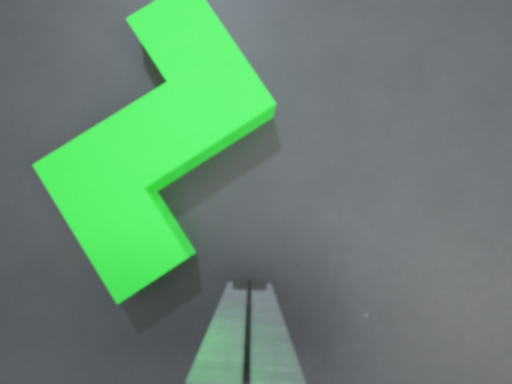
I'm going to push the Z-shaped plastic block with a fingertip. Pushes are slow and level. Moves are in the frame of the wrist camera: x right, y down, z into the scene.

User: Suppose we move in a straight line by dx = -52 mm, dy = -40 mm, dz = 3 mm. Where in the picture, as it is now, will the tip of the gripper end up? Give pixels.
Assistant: (99, 178)

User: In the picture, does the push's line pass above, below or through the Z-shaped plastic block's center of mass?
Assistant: Below it

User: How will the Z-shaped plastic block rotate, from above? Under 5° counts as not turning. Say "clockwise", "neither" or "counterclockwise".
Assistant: clockwise

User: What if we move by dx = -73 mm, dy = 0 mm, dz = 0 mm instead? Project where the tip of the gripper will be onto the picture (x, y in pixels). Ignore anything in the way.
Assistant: (34, 295)

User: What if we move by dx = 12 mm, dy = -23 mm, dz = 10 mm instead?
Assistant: (283, 224)

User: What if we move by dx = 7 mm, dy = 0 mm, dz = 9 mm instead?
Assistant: (268, 287)

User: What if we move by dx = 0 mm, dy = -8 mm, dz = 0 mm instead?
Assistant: (249, 272)

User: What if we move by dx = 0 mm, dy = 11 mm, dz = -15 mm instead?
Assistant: (247, 353)
